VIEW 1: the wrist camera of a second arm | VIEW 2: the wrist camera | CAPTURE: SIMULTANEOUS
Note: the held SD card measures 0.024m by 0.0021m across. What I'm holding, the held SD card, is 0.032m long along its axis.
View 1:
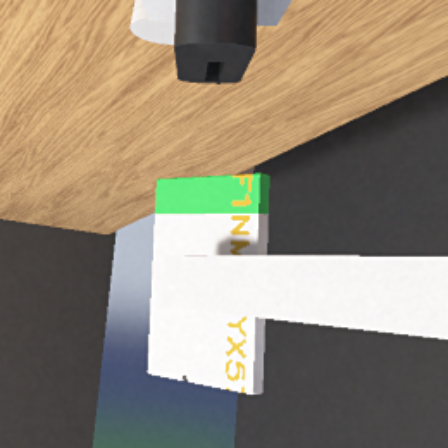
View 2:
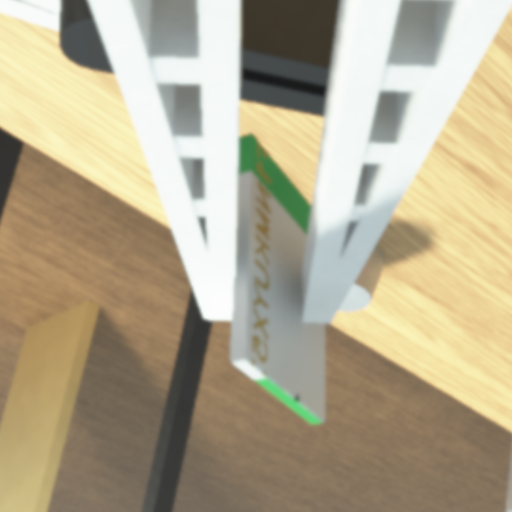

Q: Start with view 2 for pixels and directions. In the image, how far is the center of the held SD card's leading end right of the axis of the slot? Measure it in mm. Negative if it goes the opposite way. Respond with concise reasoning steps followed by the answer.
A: Leading end at (284, 180), slot at (265, 78)
Gap along the axis ≈ 16.4 mm
Pushed straight in, it lands at (277, 81)
Its miss has a component of 11.9 px right
Scale that way ≈ 6.96 px/mm
Offset = 11.9 / 6.96 = 1.7 mm
Answer: +1.7

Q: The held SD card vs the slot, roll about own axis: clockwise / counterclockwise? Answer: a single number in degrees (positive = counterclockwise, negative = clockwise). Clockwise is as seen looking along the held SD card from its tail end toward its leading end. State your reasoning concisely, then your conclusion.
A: Across its leading end, its midline runs from (277, 182) to (291, 179)
Matched to the slot, that would run from (281, 184) to (287, 177)
So it's rolled about 41° clockwise
Answer: -41

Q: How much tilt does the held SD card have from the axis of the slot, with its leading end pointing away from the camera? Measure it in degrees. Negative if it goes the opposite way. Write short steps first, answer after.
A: Leading end at (284, 180)
30 mm back along its center line: (281, 380)
If it were straight, that would be at (297, 382)
The difference has a component of 2.3 px closer to the camera
At about 2.71 px/mm, that's 2.3 / 2.71 = 0.8 mm
Its tail end leans asin(0.8 / 30) = 2° that way, so its leading end points farther from the camera
Answer: +2

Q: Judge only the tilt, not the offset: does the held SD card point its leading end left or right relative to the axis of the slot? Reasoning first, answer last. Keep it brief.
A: Leading end at (284, 180)
30 mm back along its center line: (281, 380)
If it were straight, that would be at (297, 382)
The difference has a component of 16.4 px left
At about 7.71 px/mm, that's 16.4 / 7.71 = 2.1 mm
Its tail end leans asin(2.1 / 30) = 4° that way, so its leading end points right
Answer: right

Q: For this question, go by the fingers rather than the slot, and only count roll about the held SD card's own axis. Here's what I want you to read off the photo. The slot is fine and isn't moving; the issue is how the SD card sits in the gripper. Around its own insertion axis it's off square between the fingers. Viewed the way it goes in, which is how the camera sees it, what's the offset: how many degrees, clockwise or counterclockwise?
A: 28 degrees counterclockwise

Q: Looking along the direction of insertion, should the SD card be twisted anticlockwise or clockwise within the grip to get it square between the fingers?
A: clockwise
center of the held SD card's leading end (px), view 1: (210, 176)
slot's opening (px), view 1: (214, 72)
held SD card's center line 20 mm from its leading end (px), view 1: (204, 304)
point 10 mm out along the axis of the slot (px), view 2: (269, 138)
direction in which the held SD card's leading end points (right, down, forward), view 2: [0.03, -0.94, 0.33]
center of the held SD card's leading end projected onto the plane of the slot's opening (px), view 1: (213, 73)

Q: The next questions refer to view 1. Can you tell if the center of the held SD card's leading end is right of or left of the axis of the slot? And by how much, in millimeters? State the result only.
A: 0.0 mm
